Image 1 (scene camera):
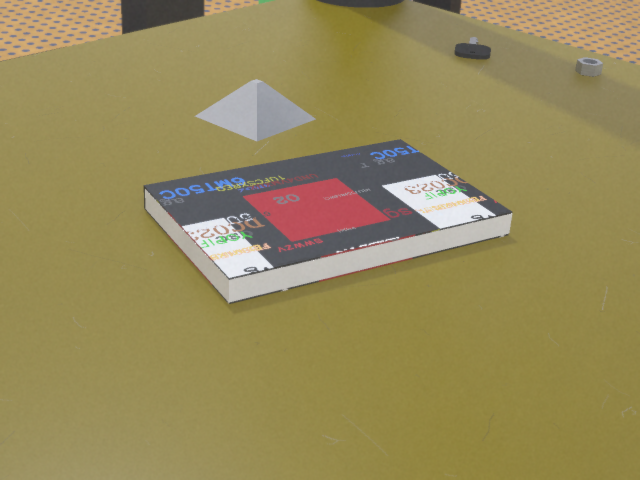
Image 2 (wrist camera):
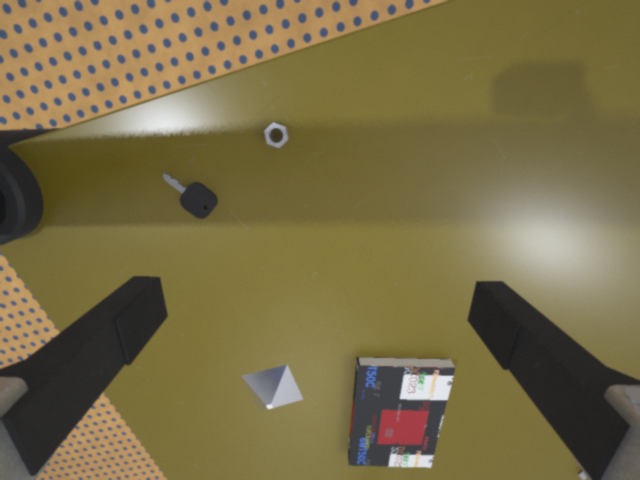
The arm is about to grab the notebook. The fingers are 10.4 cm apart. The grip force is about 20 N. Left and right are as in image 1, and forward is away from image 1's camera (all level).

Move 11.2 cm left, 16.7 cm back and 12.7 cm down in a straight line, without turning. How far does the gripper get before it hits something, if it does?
All the way
